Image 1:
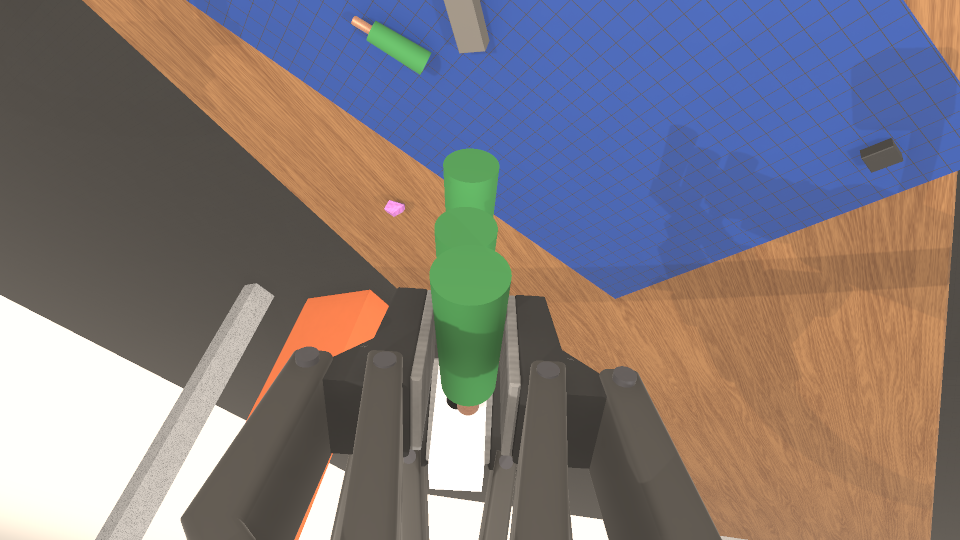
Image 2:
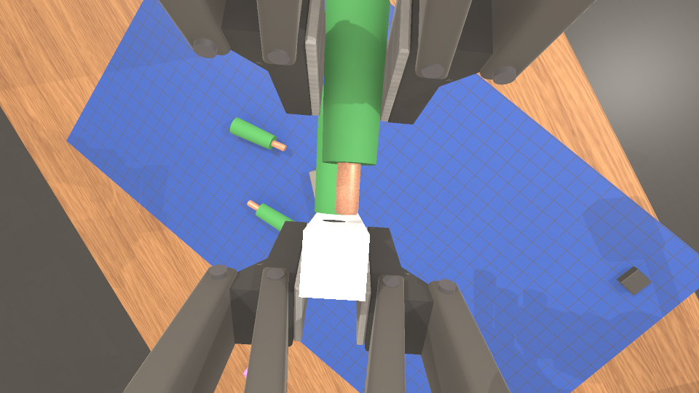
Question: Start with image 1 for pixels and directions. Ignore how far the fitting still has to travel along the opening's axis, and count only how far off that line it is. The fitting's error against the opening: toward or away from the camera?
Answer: Toward
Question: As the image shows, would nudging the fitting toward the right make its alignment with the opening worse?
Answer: Yes
